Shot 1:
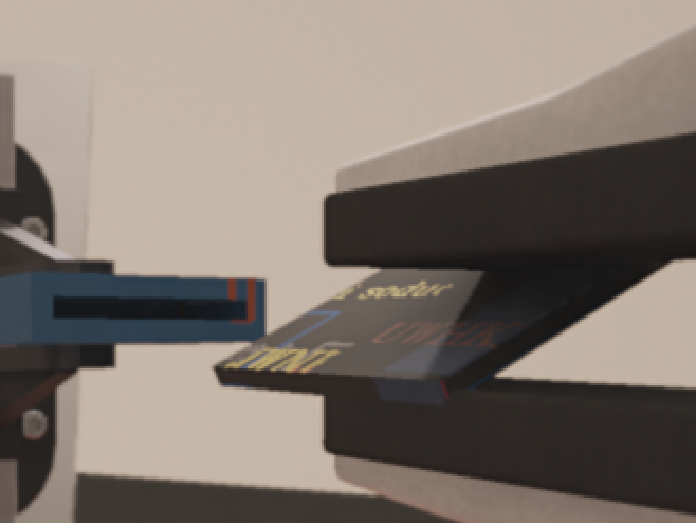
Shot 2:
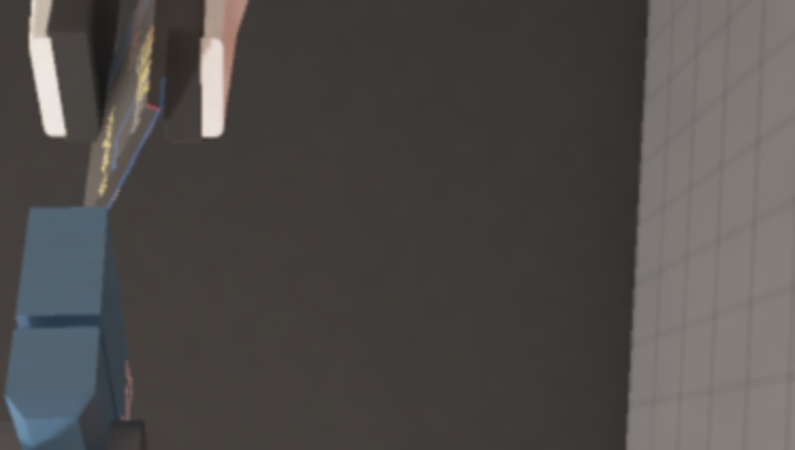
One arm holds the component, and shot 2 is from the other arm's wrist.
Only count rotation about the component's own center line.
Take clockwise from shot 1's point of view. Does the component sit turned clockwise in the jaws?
no

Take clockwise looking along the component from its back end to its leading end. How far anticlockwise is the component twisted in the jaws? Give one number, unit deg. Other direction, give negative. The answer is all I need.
26.1

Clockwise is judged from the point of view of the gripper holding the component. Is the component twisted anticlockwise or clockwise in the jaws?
anticlockwise

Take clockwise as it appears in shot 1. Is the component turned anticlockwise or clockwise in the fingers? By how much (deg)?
anticlockwise, 26.1 degrees
